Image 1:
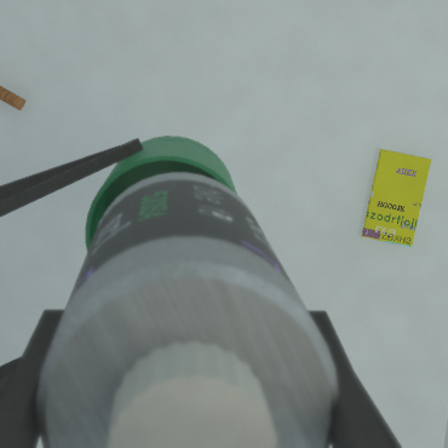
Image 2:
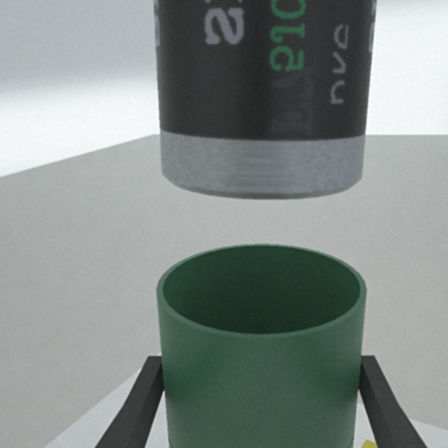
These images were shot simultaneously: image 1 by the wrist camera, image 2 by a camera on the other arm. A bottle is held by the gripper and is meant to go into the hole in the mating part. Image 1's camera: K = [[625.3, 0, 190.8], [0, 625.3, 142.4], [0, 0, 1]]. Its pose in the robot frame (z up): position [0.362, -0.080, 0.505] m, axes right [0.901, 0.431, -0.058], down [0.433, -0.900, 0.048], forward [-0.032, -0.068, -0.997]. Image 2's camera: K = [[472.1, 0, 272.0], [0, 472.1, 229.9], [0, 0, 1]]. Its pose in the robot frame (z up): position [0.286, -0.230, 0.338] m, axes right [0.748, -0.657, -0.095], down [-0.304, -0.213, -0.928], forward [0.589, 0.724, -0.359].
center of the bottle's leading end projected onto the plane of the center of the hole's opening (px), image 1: [179, 230]
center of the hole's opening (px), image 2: [262, 281]
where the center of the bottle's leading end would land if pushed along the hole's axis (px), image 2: [262, 273]
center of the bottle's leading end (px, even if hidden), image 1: [178, 255]
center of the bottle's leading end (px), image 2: [262, 177]
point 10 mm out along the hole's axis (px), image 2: [262, 249]
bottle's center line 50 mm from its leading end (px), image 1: [182, 318]
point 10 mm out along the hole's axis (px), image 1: [165, 243]
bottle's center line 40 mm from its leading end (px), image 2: [265, 24]
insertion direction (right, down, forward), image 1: [-0.01, -0.13, 0.99]
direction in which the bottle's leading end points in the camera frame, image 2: [-0.03, 0.95, 0.31]

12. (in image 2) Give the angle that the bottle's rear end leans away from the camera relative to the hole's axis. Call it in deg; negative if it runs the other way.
2
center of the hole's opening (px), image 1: [166, 236]

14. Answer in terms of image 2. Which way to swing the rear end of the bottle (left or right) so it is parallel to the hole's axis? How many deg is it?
left, 1 degree
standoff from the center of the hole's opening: 29.8 mm

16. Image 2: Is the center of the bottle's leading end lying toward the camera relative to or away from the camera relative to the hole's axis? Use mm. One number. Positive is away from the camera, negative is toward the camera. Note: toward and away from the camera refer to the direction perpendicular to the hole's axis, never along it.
5.4

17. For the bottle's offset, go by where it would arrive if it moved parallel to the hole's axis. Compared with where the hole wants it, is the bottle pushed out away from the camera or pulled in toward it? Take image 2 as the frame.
Pushed out

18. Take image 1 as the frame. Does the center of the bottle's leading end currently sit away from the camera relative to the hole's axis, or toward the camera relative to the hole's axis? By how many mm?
toward, 2.7 mm
